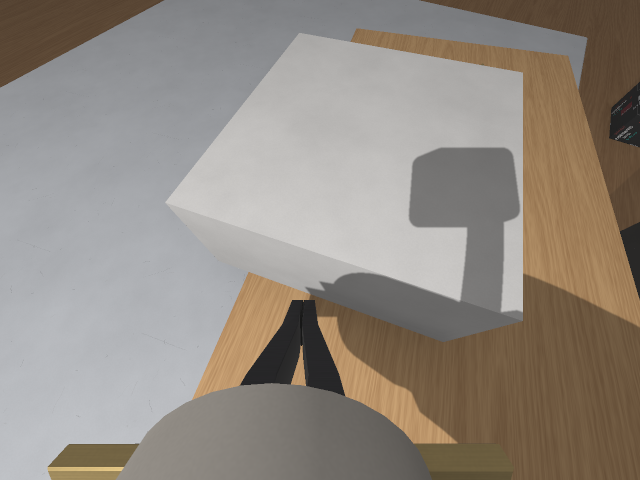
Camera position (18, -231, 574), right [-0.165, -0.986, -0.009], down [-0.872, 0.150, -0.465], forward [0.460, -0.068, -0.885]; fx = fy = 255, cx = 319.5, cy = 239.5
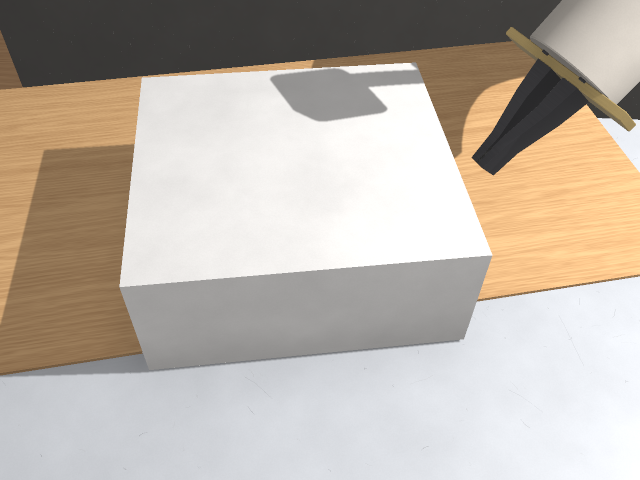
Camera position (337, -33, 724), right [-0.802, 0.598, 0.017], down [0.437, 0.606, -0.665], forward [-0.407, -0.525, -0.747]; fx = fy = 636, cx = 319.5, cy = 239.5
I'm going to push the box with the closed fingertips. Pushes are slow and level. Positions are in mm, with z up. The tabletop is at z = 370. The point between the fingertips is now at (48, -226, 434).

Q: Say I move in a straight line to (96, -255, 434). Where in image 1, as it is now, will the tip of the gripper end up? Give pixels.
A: (339, 231)

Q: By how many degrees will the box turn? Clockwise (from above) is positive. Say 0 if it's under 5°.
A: 0
